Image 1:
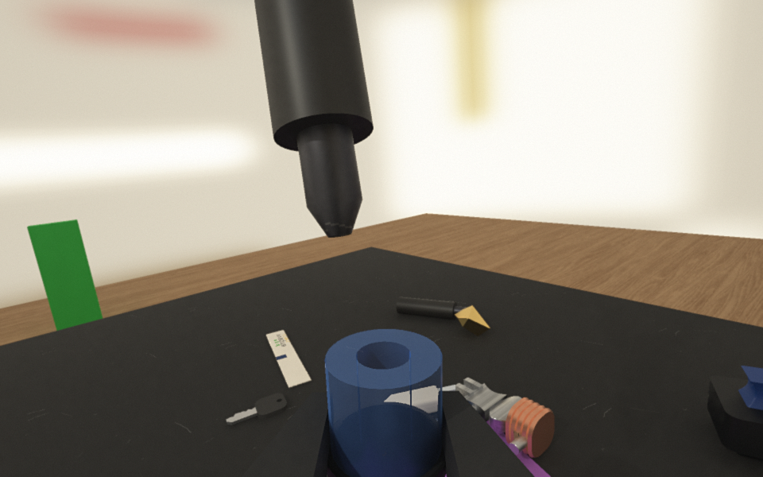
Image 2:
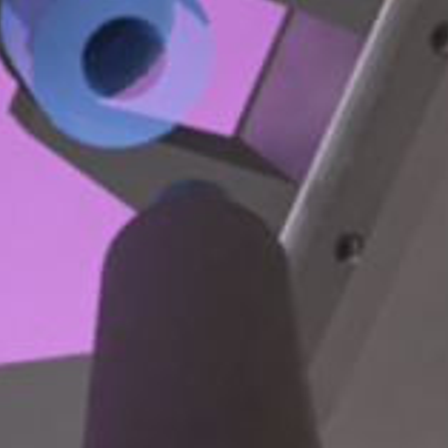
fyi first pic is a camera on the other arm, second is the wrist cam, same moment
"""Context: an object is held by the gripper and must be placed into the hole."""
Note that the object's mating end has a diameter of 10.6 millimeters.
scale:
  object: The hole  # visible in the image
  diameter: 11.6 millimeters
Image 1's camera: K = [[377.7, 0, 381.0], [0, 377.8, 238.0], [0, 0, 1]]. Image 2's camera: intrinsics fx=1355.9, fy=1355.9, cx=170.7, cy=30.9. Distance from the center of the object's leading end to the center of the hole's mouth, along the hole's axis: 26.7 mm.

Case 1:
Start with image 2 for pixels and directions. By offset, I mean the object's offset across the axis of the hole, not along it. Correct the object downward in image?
No

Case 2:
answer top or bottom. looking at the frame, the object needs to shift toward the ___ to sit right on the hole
top

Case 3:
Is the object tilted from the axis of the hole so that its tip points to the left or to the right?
right

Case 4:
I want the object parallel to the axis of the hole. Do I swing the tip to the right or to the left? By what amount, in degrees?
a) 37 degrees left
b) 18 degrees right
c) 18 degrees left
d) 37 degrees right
c
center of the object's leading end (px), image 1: (339, 235)
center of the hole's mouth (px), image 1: (383, 354)
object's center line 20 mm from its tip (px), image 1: (324, 133)
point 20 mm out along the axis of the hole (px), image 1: (380, 263)
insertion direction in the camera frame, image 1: [0.03, 0.98, 0.20]
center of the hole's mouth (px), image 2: (124, 58)
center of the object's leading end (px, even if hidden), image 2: (193, 199)
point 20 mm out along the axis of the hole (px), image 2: (171, 111)
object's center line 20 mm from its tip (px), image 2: (196, 283)
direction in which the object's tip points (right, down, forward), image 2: [0.00, -0.30, 0.95]
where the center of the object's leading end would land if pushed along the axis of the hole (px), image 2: (127, 118)
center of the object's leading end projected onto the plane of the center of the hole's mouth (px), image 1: (346, 365)

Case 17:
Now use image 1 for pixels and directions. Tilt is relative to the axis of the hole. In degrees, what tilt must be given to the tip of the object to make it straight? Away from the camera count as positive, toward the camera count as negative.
+17°

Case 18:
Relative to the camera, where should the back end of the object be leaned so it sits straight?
Toward the camera

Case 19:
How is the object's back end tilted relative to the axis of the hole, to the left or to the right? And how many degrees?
6 degrees left
